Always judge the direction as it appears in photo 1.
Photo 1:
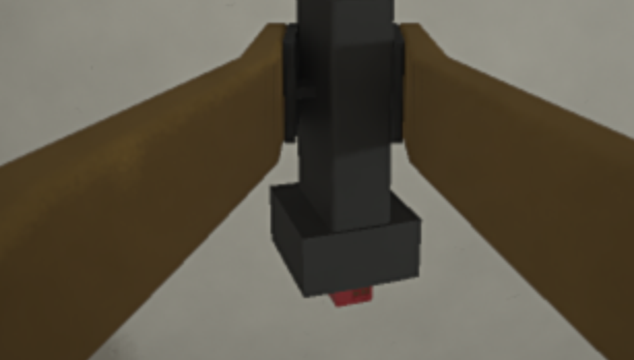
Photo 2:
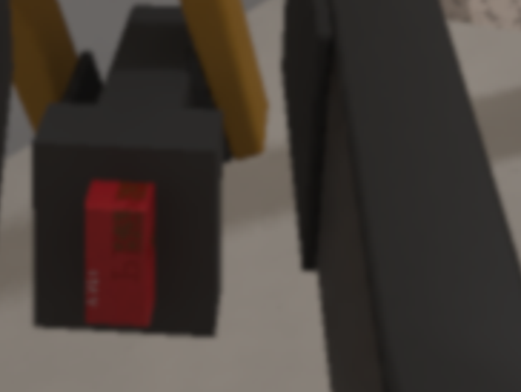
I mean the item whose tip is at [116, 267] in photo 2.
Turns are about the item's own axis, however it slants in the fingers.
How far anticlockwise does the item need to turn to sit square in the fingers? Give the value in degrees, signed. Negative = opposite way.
-19

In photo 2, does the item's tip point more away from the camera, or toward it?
toward

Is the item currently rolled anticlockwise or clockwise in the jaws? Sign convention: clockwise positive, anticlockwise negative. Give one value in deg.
-19
